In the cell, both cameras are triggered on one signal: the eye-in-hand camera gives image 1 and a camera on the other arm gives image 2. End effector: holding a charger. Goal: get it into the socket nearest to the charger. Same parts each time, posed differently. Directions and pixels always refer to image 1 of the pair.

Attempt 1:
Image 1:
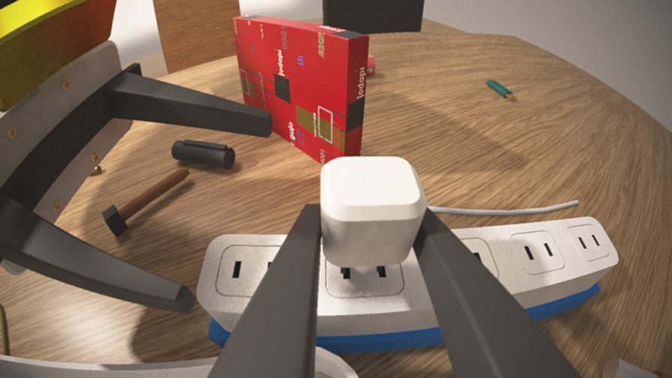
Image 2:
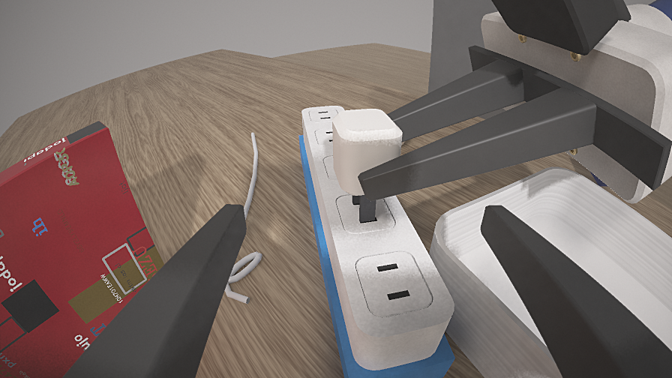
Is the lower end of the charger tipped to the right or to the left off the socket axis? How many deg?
0°
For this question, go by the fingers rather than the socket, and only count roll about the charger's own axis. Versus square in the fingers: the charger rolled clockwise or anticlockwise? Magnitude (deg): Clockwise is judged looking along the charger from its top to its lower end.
Anticlockwise, 2°
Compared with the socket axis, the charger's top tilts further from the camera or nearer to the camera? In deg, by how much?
0°
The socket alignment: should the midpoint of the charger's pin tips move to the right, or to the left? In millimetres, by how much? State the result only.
Right, 1.6 mm
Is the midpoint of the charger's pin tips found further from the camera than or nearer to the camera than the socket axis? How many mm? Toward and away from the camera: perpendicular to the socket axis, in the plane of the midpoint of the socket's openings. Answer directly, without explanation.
Further, 0.7 mm
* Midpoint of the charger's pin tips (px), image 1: (360, 265)
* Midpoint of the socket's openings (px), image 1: (364, 269)
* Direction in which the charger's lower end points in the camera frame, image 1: [-0.01, 0.71, 0.70]

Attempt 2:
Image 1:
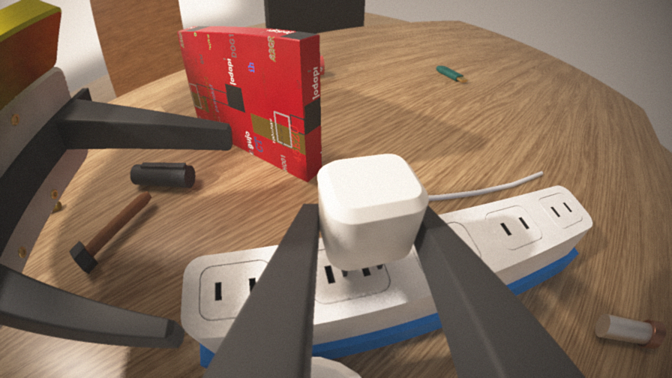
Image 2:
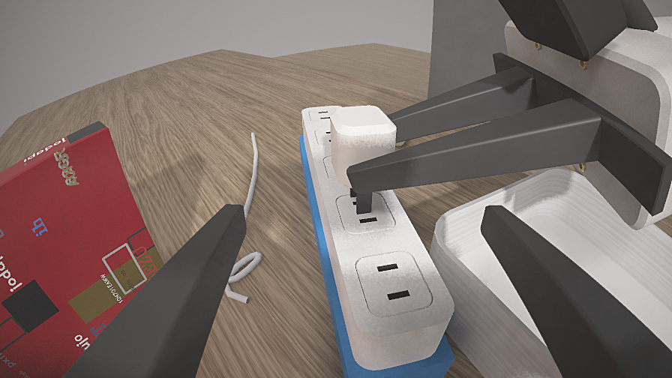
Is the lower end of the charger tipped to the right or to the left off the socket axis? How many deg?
0°
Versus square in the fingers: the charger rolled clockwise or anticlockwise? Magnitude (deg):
Anticlockwise, 13°
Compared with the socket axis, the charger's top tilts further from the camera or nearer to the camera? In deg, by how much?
0°
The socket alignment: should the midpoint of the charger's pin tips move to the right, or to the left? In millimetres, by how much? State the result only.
Left, 4.3 mm
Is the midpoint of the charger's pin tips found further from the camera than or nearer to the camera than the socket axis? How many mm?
Further, 2.5 mm
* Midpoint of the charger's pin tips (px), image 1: (360, 266)
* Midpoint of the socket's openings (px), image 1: (347, 270)
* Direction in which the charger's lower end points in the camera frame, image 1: [-0.01, 0.72, 0.69]

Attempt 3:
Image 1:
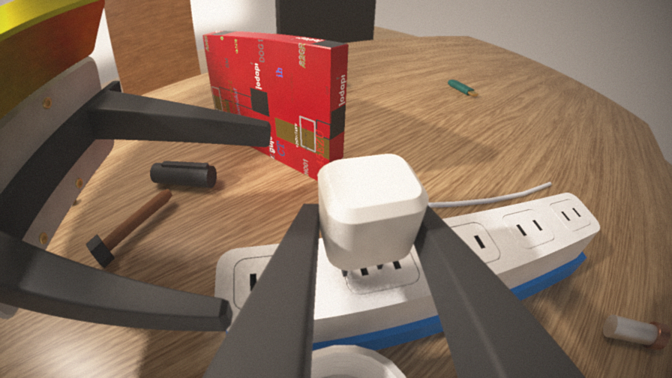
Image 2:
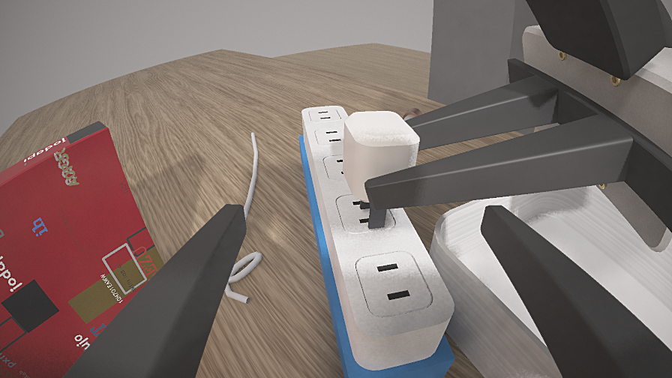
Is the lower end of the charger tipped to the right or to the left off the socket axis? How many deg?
0°
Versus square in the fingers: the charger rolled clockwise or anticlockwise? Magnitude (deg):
Anticlockwise, 12°
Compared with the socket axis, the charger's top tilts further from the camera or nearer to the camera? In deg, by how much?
Nearer, 3°
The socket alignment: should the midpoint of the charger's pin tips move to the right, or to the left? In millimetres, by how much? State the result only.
Right, 6.7 mm
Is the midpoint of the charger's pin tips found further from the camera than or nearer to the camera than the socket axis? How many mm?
Nearer, 4.2 mm
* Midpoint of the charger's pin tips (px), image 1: (360, 266)
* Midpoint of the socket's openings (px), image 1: (379, 264)
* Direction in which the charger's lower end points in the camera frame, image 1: [-0.01, 0.72, 0.69]

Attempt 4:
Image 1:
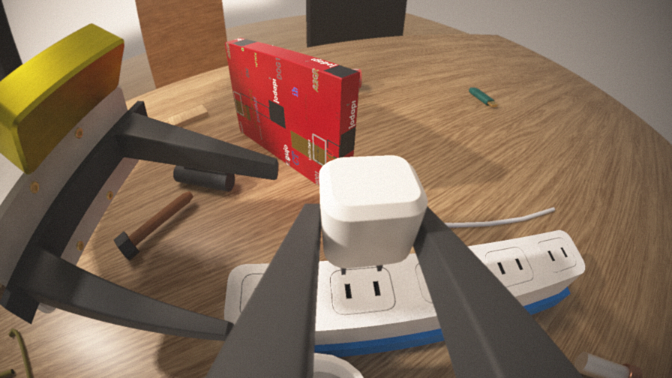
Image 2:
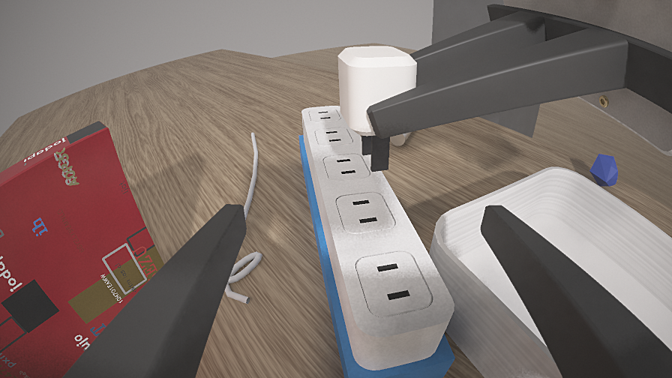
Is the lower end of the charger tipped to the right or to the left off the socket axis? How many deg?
Right, 1°
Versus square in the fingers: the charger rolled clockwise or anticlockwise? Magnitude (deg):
Anticlockwise, 6°
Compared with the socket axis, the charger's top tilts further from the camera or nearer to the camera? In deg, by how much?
Further, 1°
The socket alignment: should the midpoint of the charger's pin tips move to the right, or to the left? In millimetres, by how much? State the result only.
Right, 2.9 mm
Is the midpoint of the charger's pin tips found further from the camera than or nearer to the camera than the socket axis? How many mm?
Nearer, 3.3 mm
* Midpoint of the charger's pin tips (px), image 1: (360, 266)
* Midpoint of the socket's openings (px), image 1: (362, 289)
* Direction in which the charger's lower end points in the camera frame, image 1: [-0.01, 0.72, 0.69]
